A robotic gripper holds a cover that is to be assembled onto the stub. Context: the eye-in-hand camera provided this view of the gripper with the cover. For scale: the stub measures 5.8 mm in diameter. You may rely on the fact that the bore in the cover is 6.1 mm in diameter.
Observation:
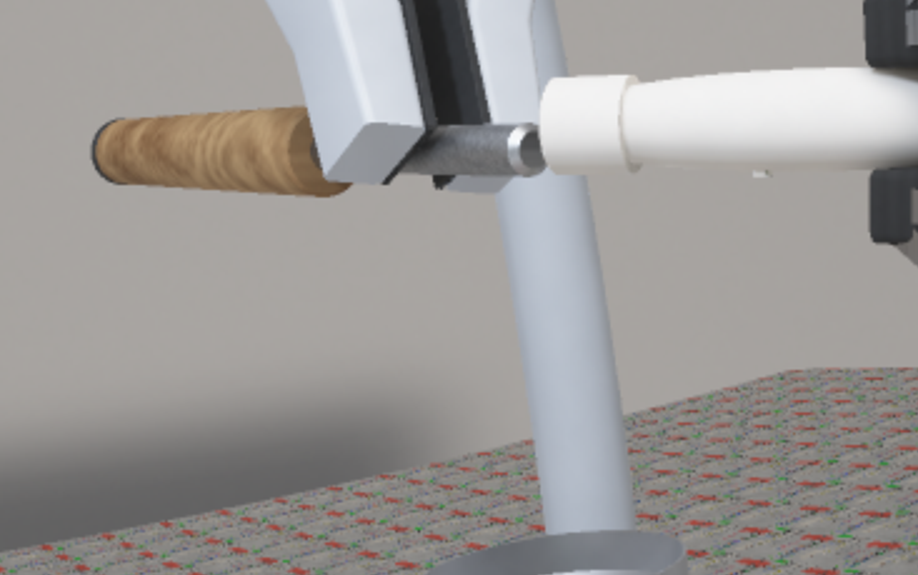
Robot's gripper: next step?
Tilt the cover's tail end 33 degrees towards the camera, pivoting on its leading end. Shift the cover 2.4 mm down in the image and 0.8 mm towards the camera. Then guide it straight on.
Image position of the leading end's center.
(555, 126)
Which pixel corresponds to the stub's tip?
(534, 149)
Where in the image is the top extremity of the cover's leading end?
(554, 77)
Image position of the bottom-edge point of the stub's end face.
(534, 168)
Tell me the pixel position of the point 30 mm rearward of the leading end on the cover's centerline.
(840, 119)
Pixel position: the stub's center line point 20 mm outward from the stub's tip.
(656, 149)
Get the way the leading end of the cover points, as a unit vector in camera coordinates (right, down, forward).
[-0.86, 0.02, 0.52]
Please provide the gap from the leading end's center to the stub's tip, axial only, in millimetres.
2.7 mm
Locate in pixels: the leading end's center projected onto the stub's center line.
(549, 149)
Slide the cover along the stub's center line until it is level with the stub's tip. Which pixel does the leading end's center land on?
(540, 126)
